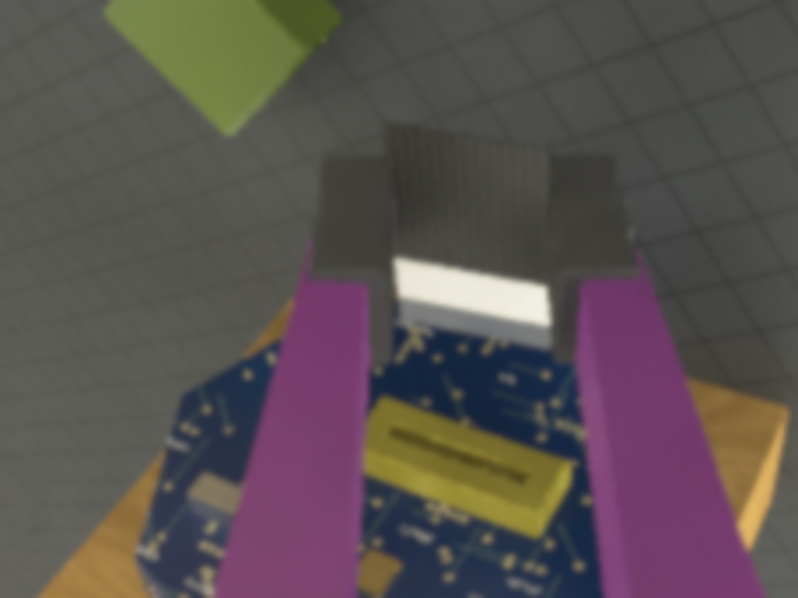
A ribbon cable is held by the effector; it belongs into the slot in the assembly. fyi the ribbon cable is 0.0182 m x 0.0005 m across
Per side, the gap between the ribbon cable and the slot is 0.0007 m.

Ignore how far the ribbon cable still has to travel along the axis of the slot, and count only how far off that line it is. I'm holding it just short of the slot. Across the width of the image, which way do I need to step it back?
To the left.

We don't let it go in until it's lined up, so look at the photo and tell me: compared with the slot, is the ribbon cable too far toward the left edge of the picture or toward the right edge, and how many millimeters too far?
Toward the right edge, 3 mm

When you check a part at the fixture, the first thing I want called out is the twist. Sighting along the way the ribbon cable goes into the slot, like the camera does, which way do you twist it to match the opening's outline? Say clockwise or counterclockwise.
clockwise

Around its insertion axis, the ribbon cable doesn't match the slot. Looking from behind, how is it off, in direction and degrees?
Counter-clockwise by 9°

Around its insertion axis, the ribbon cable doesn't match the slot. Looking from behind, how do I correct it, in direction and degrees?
Clockwise by 9°

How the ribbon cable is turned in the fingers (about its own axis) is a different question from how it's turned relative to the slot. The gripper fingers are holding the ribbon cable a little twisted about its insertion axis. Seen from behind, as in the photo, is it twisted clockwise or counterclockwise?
Clockwise

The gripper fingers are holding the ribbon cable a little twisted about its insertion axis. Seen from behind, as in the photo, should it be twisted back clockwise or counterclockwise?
Counterclockwise

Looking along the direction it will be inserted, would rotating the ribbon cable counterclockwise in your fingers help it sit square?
Yes
